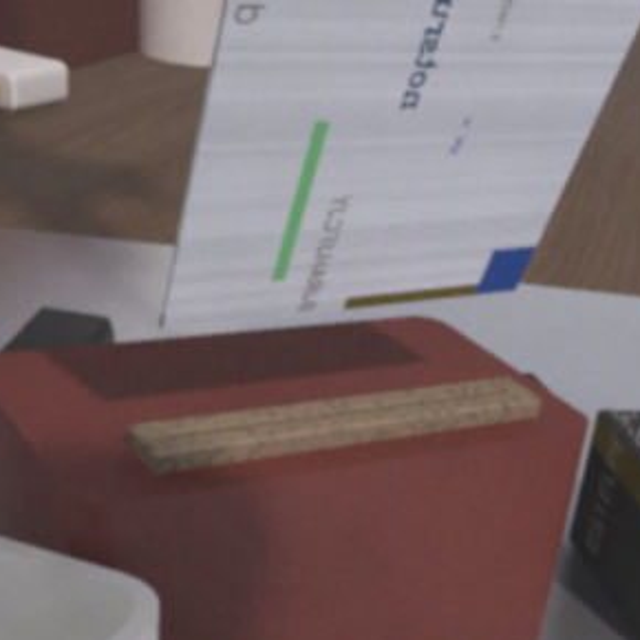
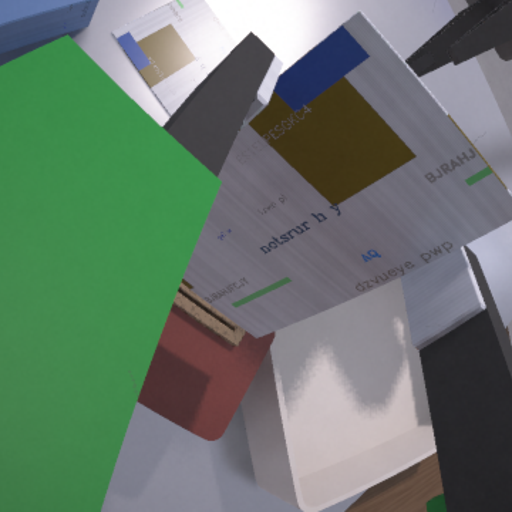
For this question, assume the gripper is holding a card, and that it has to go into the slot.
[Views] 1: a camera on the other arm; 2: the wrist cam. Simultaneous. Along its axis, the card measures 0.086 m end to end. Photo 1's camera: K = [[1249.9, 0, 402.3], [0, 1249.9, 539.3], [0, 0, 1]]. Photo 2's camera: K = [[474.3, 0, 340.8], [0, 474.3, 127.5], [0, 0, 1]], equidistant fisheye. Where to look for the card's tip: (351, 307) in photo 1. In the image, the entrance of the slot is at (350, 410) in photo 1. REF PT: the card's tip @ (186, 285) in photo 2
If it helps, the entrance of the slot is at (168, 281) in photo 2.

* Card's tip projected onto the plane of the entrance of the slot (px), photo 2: (169, 286)

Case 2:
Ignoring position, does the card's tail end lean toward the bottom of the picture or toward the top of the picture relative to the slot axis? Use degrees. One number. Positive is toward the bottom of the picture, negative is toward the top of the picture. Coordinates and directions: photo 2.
-14
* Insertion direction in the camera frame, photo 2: [-0.62, 0.32, 0.72]
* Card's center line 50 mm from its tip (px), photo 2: (314, 210)
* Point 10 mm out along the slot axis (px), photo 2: (178, 280)

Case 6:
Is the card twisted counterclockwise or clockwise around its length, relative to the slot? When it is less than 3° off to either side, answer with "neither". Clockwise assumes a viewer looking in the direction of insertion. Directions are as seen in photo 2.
neither

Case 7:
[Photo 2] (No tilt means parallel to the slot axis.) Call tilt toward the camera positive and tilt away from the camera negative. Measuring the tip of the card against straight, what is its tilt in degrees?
+16°

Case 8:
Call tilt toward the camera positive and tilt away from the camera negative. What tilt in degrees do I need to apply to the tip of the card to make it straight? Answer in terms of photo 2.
-16°
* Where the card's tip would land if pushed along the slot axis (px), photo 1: (339, 408)
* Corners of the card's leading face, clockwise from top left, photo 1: (169, 324), (504, 288), (507, 292), (172, 329)

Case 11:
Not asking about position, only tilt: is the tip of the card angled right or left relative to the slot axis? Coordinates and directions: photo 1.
Left
